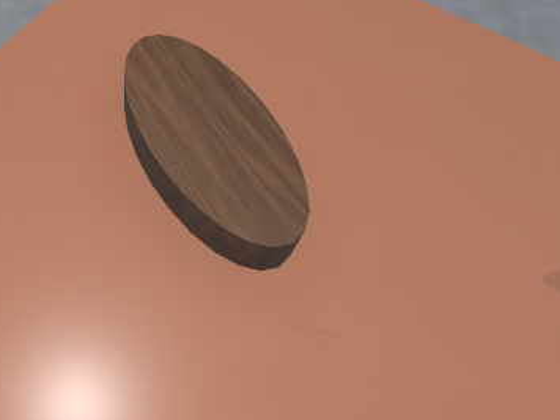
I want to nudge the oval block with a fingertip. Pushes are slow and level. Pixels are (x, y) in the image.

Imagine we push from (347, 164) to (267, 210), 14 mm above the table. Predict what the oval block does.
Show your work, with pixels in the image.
In the image, it goes mostly left.
The center of mass is at (206, 143).
The push's line passes below the center of mass.
Pushing left, below the center of mass, turns it clockwise.
Answer: It slides, and turns clockwise by about 15° (seen from above).
